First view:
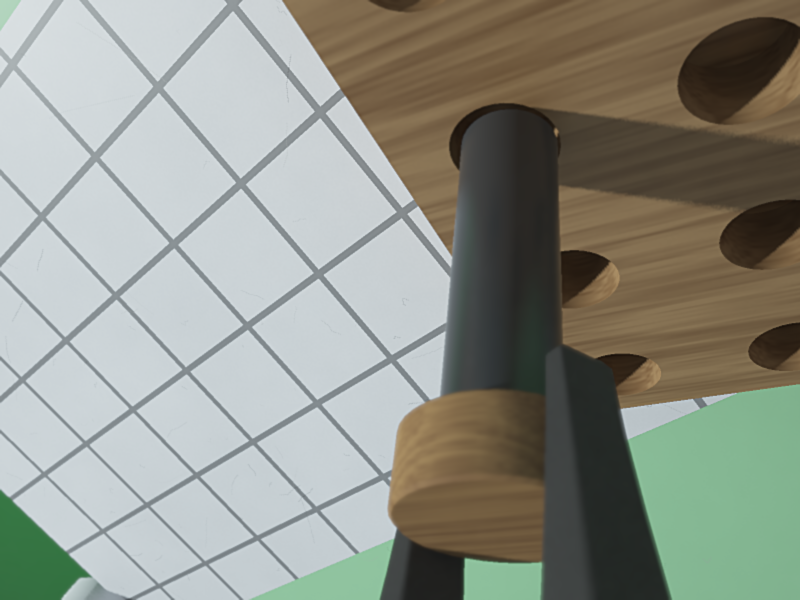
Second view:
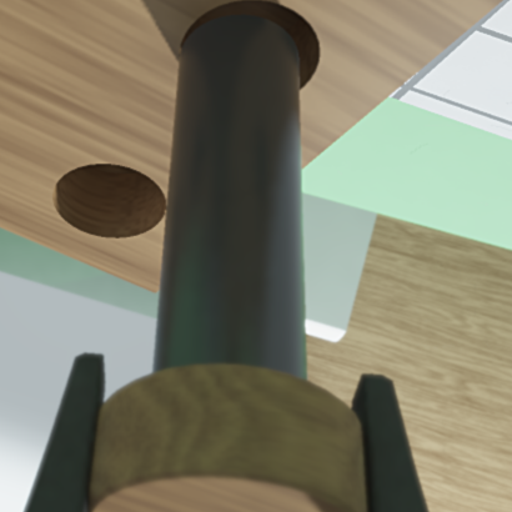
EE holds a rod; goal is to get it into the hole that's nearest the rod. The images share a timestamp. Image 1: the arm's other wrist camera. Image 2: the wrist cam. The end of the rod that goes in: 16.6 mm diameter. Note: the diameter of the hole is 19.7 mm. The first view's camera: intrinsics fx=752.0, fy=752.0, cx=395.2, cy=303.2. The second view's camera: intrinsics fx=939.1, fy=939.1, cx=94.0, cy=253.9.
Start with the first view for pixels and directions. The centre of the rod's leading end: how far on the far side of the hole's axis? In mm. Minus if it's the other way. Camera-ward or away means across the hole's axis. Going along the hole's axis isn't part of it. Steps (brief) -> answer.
The first view: tip at [509, 147], hole at [504, 148]
The second view: tip at [238, 62], hole at [248, 56]
Let g be the gap along the axis, d the offset away from the first view's camera, and s the offset to the right in the first view
s ≈ 0.9 mm
In the first view it looks 0.0 mm out along the axis: 0.66 g + 0.76 d = 0.0
In the second view it looks 0.7 mm out along the axis: 0.65 g - 0.4 d - 0.64 s = 0.7
Solving: g = 1.3 mm, d = -1.1 mm
Answer: -1.1
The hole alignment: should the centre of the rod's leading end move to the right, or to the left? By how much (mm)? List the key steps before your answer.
Tip at [509, 147], hole at [504, 148]
Gap along the axis ≈ 1.3 mm
Pushed straight in, it lands at [509, 143]
Its miss has a component of 5.0 px to the right
Scale that way ≈ 5.71 px/mm
Offset = 5.0 / 5.71 = 0.9 mm
Answer: 0.9 mm left
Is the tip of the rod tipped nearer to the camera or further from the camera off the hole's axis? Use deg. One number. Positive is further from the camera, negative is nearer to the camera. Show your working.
Tip at [509, 147]
50 mm back along its center line: [501, 394]
If it were straight, that would be at [501, 395]
The difference has a component of 0.1 px nearer to the camera
At about 3.79 px/mm, that's 0.1 / 3.79 = 0.0 mm
Its back end leans asin(0.0 / 50) = 0° that way
Answer: 0
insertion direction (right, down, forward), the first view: [0.11, -0.79, 0.60]
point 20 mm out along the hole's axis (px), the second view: [246, 160]
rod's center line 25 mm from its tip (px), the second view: [234, 196]
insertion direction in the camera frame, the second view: [0.11, -0.79, 0.60]
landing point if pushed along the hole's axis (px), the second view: [238, 56]
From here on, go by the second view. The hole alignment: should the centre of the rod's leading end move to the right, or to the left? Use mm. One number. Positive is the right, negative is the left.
1.5
